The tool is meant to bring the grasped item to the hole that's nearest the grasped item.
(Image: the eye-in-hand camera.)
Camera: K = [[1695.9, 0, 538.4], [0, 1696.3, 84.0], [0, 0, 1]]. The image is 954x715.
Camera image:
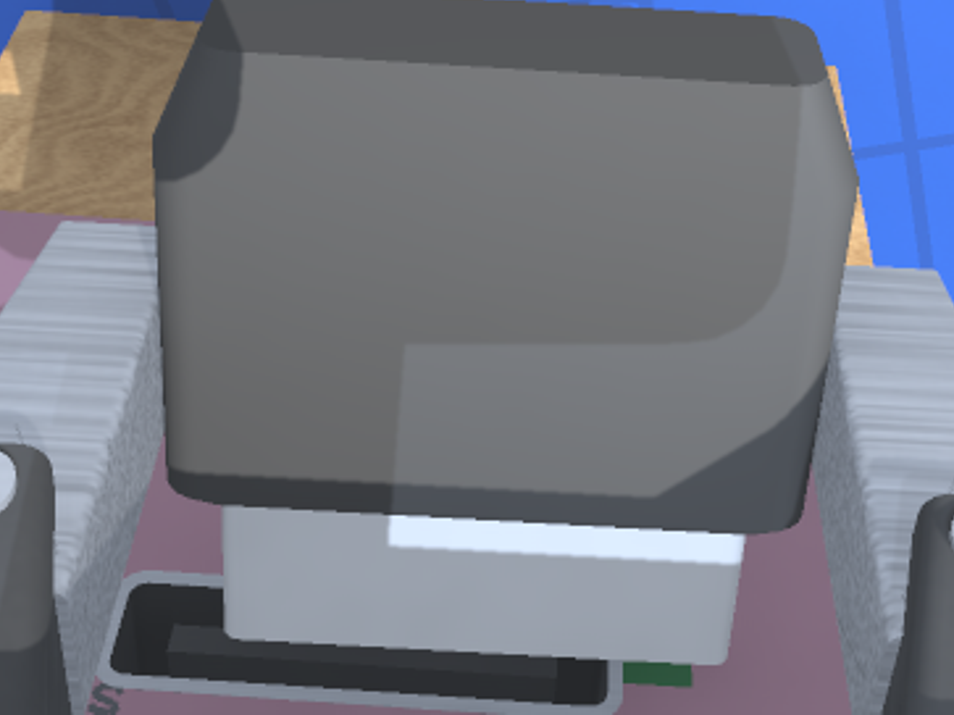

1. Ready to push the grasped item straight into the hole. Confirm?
Not yet. Swing the grasped item's tail end 8° closer to the camera, pivoting on its leading end. Shift the grasped item 7.2 mm left. Then push it straight in.
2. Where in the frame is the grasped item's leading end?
(478, 614)
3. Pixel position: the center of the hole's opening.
(363, 643)
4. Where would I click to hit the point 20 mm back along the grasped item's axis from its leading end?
(494, 354)
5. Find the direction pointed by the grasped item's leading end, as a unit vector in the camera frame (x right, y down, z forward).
[-0.06, 0.89, 0.45]
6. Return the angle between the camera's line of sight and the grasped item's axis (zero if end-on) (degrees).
46
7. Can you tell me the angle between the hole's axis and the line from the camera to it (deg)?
37
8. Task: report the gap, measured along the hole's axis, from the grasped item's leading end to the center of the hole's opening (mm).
3.1
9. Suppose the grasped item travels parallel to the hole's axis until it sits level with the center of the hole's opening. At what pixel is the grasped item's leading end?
(476, 645)
